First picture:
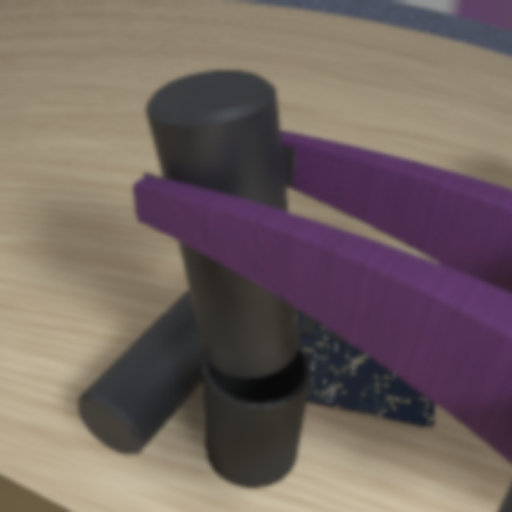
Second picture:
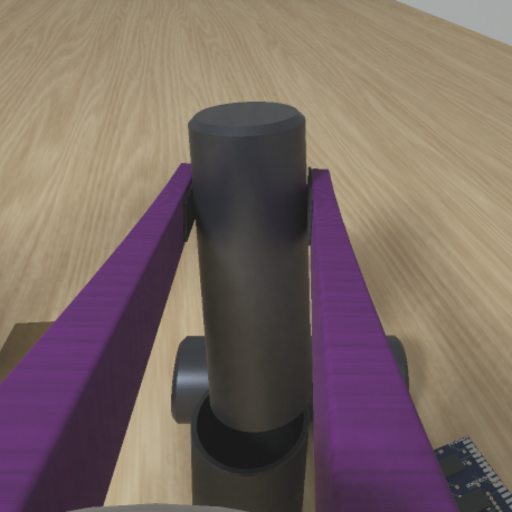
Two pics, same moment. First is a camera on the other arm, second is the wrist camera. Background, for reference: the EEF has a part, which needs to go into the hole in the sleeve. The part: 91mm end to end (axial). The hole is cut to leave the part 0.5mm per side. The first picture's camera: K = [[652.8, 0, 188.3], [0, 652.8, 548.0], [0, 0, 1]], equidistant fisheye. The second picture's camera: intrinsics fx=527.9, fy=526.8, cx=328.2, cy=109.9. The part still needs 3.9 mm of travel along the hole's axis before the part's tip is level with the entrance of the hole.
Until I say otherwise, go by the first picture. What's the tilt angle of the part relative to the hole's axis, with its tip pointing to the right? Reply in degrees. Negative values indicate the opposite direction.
8

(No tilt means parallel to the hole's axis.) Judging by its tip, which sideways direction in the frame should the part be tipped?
Left
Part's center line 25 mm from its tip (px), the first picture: (242,289)
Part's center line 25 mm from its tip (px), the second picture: (258,325)

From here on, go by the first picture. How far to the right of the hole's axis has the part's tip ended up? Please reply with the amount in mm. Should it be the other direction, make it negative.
-2.3

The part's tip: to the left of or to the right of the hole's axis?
Left
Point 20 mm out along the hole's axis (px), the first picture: (260,320)
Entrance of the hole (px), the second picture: (251,417)
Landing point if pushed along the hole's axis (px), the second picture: (261,404)

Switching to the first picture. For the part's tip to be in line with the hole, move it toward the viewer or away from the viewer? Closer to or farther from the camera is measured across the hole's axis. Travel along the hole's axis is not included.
Toward
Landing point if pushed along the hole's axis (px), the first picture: (251,354)
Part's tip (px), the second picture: (261,395)
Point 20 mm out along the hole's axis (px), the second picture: (252,366)
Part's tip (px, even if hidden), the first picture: (251,346)
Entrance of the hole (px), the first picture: (257,365)

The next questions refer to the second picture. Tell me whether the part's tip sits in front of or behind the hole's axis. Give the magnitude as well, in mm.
4.2 mm behind
